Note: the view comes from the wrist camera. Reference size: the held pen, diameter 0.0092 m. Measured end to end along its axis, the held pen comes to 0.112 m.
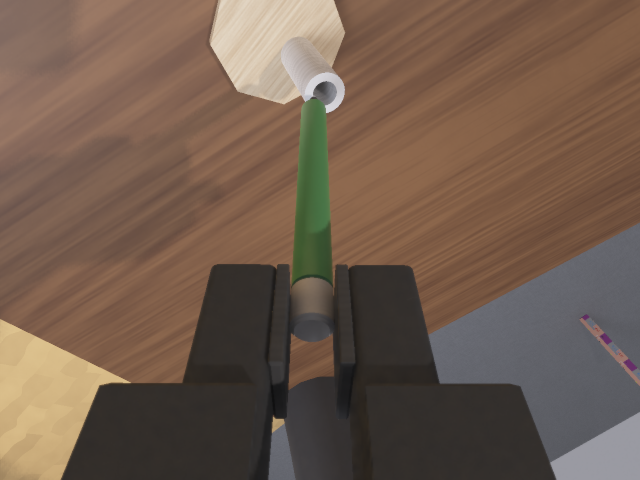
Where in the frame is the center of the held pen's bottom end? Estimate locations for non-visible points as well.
(313, 96)
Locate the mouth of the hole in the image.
(324, 93)
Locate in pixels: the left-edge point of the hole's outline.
(312, 95)
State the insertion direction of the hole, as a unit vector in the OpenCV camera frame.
[-0.27, -0.64, 0.72]
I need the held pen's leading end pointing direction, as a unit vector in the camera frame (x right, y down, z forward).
[-0.01, -0.66, 0.75]
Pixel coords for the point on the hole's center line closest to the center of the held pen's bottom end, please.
(326, 95)
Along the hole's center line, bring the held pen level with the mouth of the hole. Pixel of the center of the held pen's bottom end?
(312, 94)
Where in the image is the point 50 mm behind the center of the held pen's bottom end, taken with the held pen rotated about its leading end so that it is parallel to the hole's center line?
(355, 161)
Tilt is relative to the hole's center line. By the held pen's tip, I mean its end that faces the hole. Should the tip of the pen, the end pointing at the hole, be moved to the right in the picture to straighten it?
No
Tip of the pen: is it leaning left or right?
Right.
